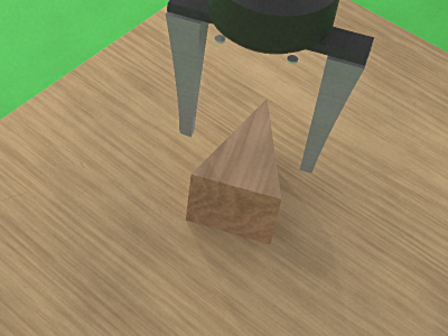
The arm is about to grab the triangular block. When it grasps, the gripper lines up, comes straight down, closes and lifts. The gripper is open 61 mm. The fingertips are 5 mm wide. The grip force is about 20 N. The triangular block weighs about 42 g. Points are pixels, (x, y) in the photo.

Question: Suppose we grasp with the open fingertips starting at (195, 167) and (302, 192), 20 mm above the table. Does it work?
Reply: Yes.
